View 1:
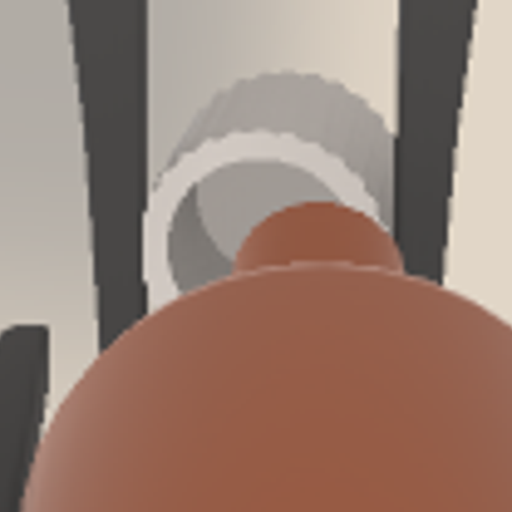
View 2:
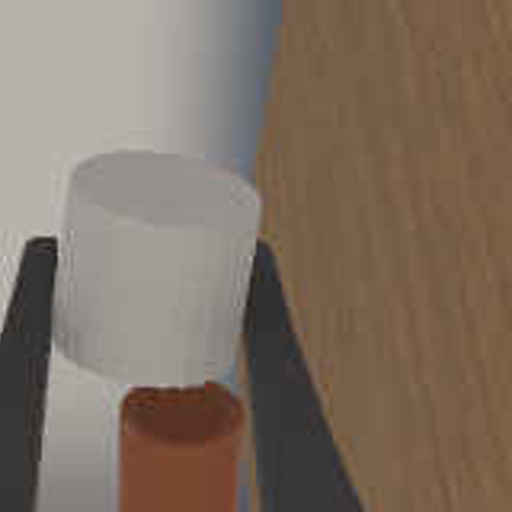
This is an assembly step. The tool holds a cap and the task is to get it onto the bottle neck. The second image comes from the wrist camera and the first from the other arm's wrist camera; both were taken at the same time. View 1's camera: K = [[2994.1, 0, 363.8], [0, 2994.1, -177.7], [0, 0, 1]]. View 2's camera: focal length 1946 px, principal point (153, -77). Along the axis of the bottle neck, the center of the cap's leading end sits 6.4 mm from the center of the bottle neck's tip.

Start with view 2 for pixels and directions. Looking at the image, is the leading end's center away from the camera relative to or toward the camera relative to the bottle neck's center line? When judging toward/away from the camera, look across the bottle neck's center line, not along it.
Away
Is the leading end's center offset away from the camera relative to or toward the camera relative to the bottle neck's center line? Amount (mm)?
Away, 1 mm
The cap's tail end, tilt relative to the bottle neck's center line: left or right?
Right
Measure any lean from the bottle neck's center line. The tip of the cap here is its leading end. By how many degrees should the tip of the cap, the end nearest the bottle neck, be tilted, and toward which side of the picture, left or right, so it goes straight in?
7° to the right
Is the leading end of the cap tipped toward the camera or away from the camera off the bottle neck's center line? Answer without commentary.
Toward
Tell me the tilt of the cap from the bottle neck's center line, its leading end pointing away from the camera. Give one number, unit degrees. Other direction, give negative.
-7
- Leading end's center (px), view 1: (262, 251)
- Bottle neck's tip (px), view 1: (318, 279)
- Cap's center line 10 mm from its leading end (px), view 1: (281, 205)
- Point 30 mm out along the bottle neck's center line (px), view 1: (316, 100)
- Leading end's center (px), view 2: (142, 341)
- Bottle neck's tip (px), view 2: (181, 409)
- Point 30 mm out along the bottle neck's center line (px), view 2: (192, 109)
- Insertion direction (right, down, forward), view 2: [-0.02, 0.93, 0.36]
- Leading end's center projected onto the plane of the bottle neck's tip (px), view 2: (141, 401)
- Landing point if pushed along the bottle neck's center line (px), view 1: (261, 294)
